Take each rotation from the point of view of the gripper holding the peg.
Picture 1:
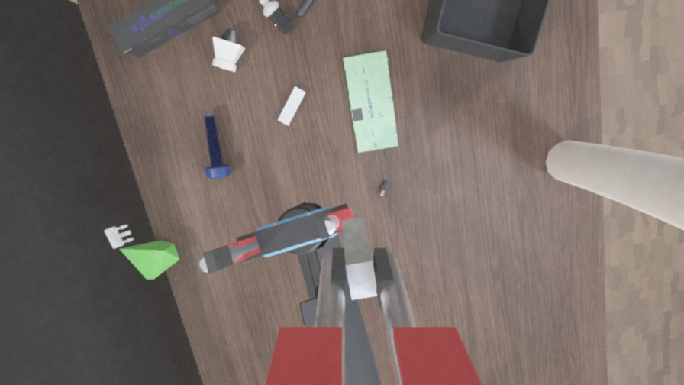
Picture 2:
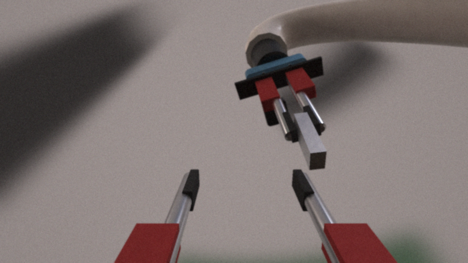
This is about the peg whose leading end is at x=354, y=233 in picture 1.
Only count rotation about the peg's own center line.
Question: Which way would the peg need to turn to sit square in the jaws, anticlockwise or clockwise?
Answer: Clockwise
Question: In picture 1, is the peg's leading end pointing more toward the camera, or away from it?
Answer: Away
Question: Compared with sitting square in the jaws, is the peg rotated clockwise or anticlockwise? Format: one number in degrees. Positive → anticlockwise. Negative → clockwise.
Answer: 10
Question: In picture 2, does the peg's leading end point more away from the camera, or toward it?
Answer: Toward
